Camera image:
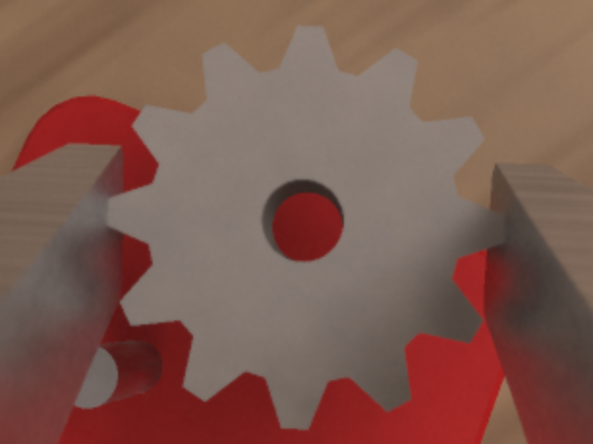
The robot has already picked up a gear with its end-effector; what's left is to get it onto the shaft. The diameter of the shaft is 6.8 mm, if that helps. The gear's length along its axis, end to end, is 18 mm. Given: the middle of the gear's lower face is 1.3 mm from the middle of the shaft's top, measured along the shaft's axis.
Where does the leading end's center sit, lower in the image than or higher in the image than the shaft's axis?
Higher
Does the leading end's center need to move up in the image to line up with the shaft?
No
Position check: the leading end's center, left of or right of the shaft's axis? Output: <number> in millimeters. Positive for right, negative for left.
25
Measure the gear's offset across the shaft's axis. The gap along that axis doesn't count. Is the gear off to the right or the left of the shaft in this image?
The right
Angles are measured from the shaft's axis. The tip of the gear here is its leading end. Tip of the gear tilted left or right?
Left
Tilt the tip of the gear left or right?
Right
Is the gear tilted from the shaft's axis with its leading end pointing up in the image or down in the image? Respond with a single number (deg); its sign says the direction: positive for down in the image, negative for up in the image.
-2
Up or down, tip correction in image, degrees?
Down 2°
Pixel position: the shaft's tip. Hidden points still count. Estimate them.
[87, 376]
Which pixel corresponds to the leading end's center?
[307, 227]
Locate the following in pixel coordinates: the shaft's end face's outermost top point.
[88, 344]
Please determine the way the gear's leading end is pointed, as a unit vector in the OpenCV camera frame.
[0.07, 0.19, 0.98]
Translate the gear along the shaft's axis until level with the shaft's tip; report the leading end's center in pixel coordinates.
[308, 228]
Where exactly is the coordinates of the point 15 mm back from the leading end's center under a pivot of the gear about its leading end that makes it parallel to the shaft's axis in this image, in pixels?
[296, 215]
